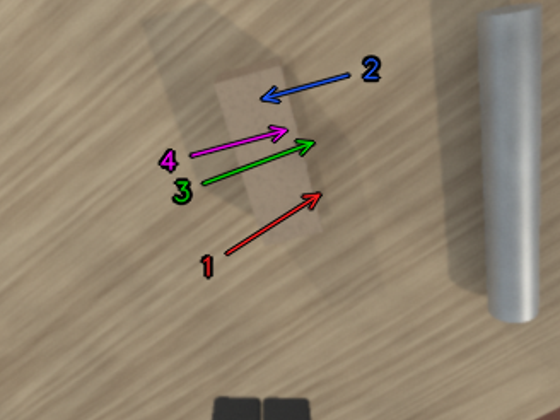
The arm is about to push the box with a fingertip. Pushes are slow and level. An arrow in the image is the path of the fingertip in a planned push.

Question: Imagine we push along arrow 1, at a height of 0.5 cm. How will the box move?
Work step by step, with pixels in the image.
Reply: The push goes from (227, 253) to (318, 195).
In the image, it goes mostly right.
The center of mass is at (271, 153). Projected to the push's height, it's at (271, 148).
The push's line passes below the center of mass.
Pushing right, below the center of mass, turns it counterclockwise.
Answer: It slides, and turns counterclockwise by about 35° (seen from above).
